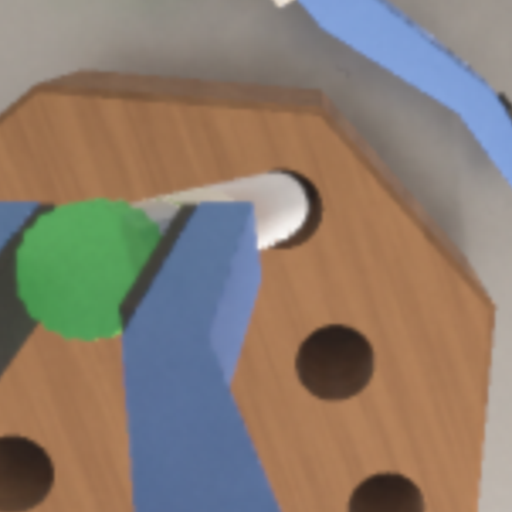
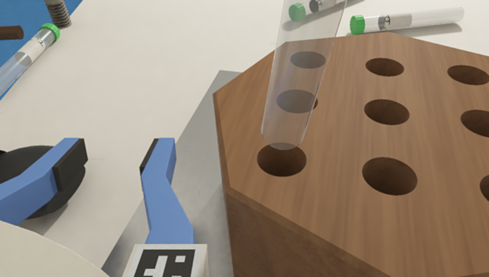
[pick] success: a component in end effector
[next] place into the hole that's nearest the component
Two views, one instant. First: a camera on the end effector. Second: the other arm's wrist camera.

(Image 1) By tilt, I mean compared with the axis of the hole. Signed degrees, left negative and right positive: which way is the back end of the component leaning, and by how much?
-10.6°
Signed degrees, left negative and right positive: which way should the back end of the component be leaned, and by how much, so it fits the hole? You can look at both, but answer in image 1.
+10.6°
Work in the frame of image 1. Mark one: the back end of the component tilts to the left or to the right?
left
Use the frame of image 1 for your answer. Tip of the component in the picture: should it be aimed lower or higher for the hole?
higher
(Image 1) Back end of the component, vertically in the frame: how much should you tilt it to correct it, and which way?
4.4°, down
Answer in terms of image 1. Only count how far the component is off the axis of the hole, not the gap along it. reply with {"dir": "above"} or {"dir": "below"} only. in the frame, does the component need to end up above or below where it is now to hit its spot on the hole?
{"dir": "below"}
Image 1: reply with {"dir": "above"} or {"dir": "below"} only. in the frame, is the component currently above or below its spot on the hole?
{"dir": "above"}
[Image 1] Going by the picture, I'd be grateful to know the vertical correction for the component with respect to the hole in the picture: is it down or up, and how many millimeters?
Down, 2.6 mm
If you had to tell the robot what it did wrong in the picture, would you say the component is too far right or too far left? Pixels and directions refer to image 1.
I'd say it's too far left.
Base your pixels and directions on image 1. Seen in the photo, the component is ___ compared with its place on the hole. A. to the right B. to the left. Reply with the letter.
B
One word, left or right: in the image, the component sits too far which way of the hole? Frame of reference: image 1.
left
